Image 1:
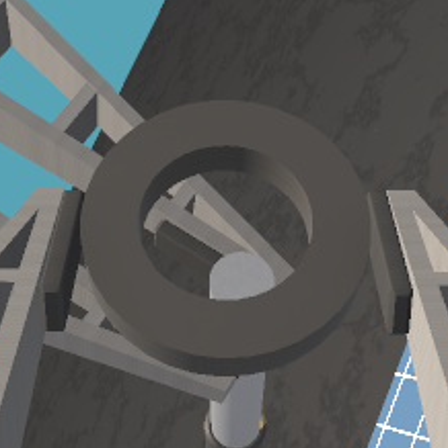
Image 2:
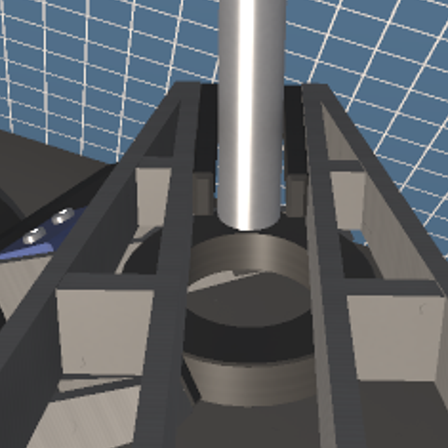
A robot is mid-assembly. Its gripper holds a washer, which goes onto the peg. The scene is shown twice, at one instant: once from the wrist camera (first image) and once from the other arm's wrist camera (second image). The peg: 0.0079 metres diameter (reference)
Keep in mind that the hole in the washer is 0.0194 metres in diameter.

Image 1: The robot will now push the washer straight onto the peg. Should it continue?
Yes. It's lined up and straight, so push it straight on.
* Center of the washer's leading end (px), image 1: (224, 242)
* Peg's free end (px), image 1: (241, 281)
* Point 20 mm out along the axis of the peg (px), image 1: (245, 201)
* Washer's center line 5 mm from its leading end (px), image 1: (225, 222)
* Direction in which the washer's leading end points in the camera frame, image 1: [0.01, 0.57, 0.82]
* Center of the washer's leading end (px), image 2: (248, 276)
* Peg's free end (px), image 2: (249, 212)
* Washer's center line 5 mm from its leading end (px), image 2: (247, 310)
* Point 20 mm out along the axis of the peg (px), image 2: (246, 344)
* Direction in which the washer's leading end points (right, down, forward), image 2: [0.00, -0.94, -0.33]
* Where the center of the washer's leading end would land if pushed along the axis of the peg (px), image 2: (249, 223)
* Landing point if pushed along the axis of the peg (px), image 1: (224, 271)
